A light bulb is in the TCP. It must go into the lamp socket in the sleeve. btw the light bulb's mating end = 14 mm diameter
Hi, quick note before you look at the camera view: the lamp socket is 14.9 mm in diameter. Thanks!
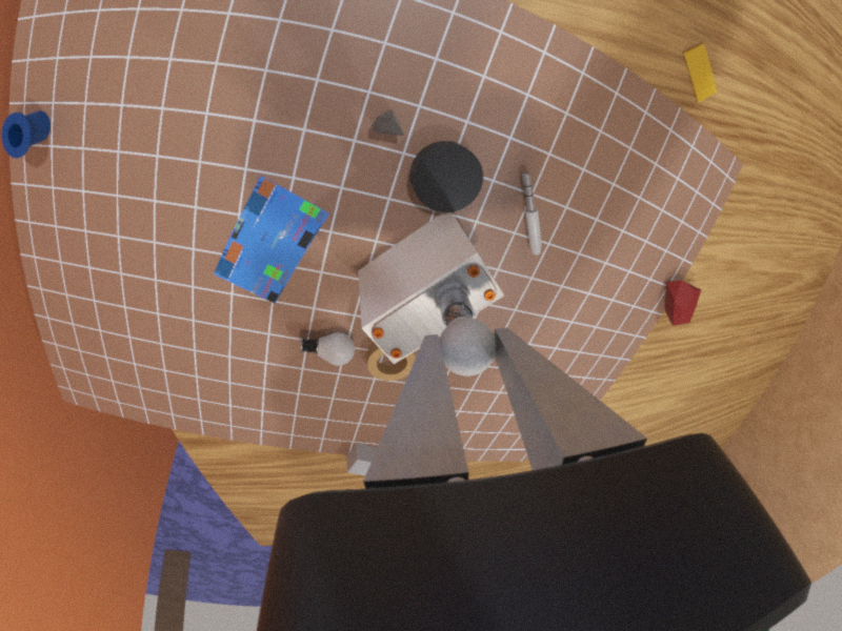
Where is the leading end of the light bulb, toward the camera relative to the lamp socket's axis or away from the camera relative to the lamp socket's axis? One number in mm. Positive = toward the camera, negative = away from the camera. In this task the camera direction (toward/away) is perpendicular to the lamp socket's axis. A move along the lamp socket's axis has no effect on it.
+0.7
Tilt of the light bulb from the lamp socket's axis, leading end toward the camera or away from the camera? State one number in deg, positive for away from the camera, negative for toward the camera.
-0.1
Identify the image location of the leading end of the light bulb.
[457, 316]
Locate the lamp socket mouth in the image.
[458, 316]
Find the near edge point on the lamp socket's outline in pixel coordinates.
[454, 304]
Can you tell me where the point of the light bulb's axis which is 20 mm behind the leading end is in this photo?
[463, 335]
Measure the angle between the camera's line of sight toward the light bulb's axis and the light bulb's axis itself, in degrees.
29.2
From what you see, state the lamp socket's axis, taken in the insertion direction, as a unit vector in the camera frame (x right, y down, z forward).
[-0.06, -0.45, 0.89]
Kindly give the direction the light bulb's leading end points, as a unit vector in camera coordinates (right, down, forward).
[-0.06, -0.45, 0.89]
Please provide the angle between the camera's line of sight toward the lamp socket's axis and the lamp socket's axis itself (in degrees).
29.2
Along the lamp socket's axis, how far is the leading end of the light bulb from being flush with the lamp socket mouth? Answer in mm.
0.2 mm
